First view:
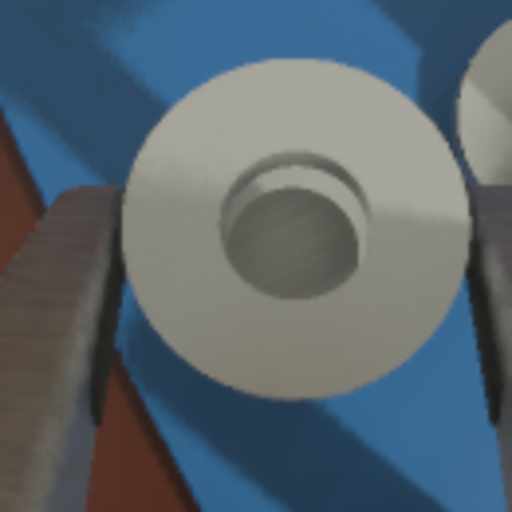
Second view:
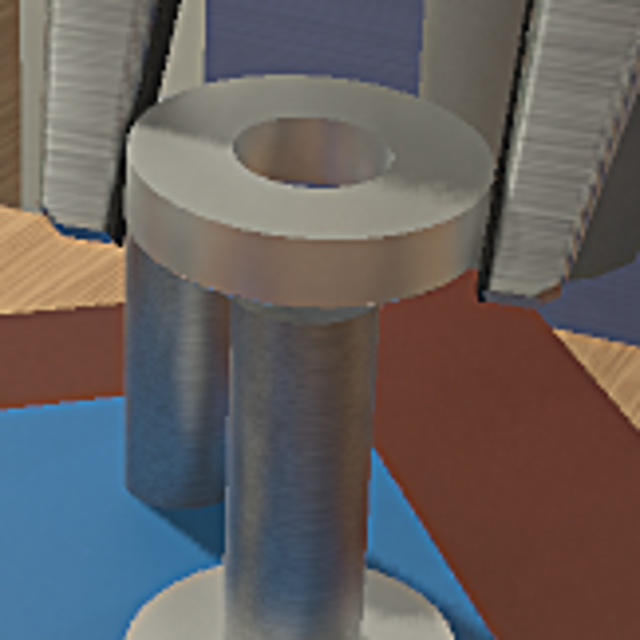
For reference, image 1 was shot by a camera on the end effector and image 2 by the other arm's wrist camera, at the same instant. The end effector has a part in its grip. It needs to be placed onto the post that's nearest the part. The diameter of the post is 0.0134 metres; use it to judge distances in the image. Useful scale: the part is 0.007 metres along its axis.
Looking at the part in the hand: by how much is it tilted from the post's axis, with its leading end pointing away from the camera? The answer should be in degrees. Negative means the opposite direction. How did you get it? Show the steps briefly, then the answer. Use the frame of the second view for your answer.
Leading end at [308, 218]
10 mm back along its center line: [315, 117]
If it were straight, that would be at [312, 114]
The difference has a component of 3.1 px closer to the camera
At about 4.17 px/mm, that's 3.1 / 4.17 = 0.7 mm
Its tail end leans asin(0.7 / 10) = 4° that way, so its leading end points farther from the camera
Final answer: +4
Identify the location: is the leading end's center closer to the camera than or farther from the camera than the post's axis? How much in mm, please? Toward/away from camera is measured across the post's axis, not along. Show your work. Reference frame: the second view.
Leading end at [308, 218], post at [306, 290]
Gap along the axis ≈ 7.6 mm
Pushed straight on, it lands at [304, 295]
Its miss has a component of 4.7 px closer to the camera
Scale that way ≈ 4.83 px/mm
Offset = 4.7 / 4.83 = 1.0 mm
Final answer: 1.0 mm closer
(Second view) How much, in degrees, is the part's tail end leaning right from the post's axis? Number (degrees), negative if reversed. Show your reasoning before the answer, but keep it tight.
Leading end at [308, 218]
10 mm back along its center line: [315, 117]
If it were straight, that would be at [312, 114]
The difference has a component of 3.3 px right
At about 11.61 px/mm, that's 3.3 / 11.61 = 0.3 mm
Its tail end leans asin(0.3 / 10) = 2° that way, so its leading end points left
Final answer: +2
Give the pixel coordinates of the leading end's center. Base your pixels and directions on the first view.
[295, 236]
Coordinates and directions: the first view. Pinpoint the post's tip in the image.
[292, 252]
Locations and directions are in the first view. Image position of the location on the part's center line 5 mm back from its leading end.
[295, 227]
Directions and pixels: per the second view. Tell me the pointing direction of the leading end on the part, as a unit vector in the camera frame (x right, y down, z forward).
[-0.12, 0.89, 0.44]
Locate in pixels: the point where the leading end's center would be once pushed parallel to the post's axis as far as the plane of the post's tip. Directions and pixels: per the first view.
[292, 242]
